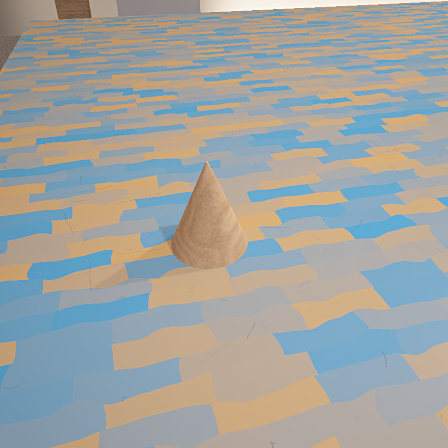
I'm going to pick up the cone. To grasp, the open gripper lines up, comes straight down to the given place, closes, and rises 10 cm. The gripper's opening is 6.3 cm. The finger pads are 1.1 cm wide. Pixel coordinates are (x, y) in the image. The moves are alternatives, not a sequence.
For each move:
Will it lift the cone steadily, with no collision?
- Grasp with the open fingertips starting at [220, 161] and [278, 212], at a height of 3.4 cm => No.
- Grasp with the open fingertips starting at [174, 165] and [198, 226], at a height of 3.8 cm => No.
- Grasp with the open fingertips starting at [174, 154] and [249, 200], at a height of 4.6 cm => Yes.
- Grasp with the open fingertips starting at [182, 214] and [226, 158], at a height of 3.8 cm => Yes.
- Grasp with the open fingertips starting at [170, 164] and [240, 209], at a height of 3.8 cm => Yes.
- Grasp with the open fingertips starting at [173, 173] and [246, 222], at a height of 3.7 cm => Yes.
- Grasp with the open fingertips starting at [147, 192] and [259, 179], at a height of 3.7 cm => Yes.
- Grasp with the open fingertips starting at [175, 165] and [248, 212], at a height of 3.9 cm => Yes.
